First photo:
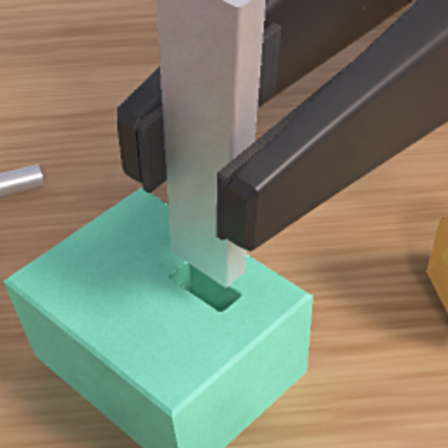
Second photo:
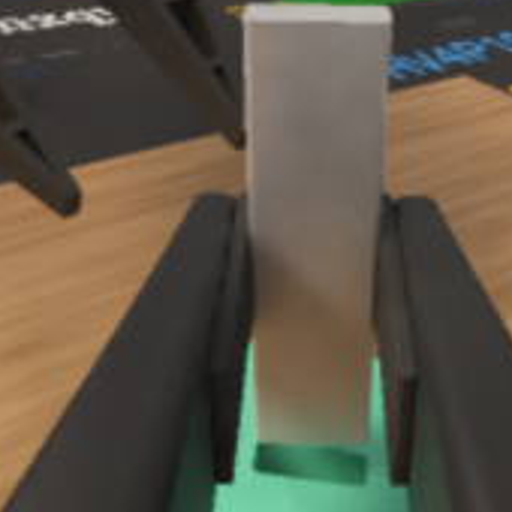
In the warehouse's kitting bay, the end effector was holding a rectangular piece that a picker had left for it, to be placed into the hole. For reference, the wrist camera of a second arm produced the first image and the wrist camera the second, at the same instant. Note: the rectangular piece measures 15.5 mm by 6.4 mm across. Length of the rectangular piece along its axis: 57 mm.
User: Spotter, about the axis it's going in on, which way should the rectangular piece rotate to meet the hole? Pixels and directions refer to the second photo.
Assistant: Clockwise
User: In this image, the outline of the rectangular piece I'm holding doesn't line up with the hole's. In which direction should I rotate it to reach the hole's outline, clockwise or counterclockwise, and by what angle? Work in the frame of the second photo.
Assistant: Clockwise, 4°.
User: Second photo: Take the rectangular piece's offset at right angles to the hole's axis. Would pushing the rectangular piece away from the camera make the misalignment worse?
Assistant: No
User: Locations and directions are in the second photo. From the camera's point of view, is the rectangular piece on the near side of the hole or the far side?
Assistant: The near side.
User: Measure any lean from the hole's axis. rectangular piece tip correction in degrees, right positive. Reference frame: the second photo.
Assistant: -6
